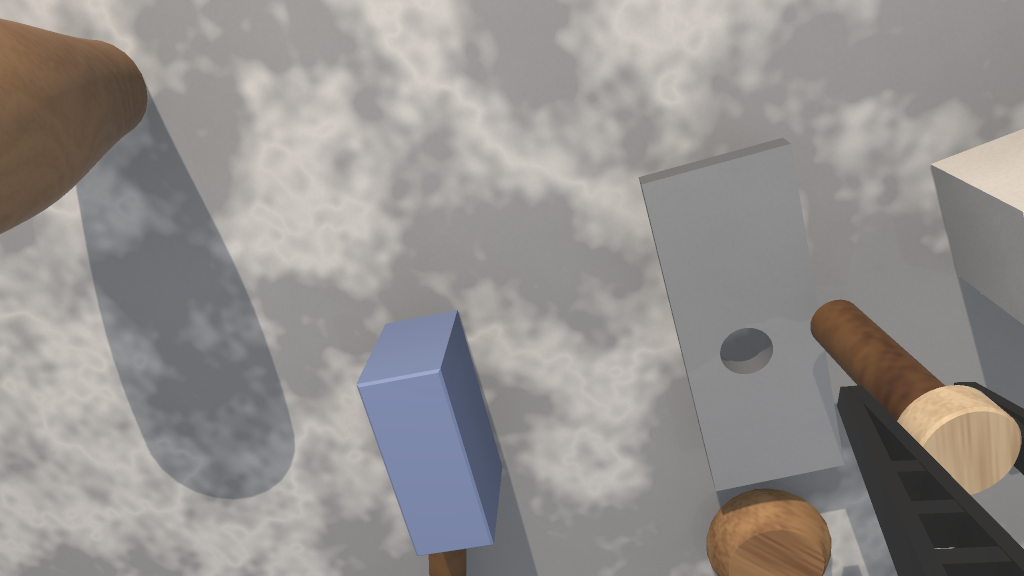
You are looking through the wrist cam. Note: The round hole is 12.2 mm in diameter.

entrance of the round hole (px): [746, 351]
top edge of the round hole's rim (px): [749, 327]
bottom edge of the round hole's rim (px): [743, 374]
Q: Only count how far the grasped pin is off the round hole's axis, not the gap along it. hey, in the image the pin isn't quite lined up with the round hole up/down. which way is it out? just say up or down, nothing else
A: up
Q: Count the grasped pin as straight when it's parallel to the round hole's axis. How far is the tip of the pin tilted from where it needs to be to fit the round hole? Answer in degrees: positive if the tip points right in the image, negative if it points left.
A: -5.6°
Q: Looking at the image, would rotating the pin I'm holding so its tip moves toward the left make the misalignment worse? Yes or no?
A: Yes
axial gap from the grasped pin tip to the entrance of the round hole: 10.7 mm
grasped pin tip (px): [835, 322]
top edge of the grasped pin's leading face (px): [839, 299]
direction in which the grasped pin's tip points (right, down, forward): [-0.04, -0.39, 0.92]
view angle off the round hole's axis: 30.2°
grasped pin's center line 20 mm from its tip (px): [881, 368]
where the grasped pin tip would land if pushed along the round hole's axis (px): [819, 302]
